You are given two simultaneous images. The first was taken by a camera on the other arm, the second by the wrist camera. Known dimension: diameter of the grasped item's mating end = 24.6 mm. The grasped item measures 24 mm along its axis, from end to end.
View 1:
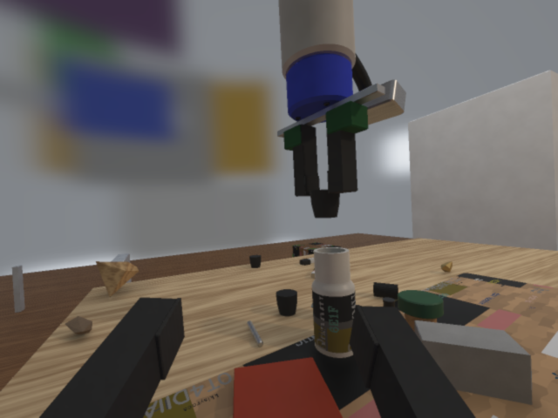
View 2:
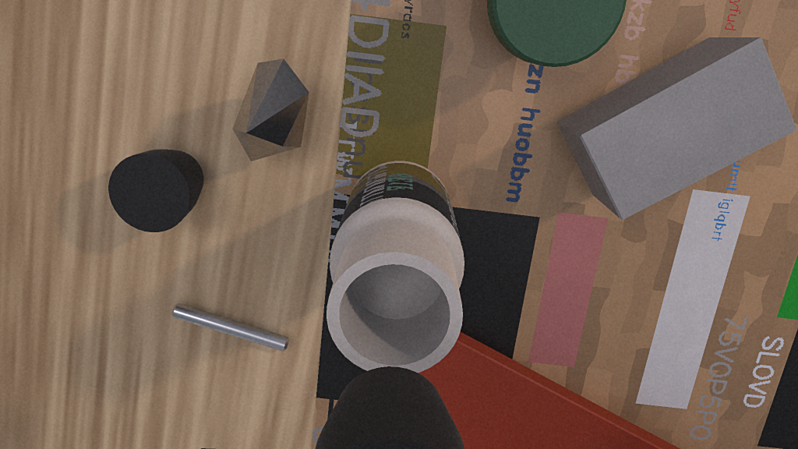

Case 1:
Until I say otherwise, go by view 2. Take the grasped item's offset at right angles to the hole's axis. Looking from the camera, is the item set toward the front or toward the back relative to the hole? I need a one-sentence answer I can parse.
It is set toward the back.

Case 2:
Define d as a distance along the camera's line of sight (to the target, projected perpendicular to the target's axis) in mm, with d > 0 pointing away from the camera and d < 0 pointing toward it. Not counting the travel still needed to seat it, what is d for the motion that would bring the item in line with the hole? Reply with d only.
-4.9
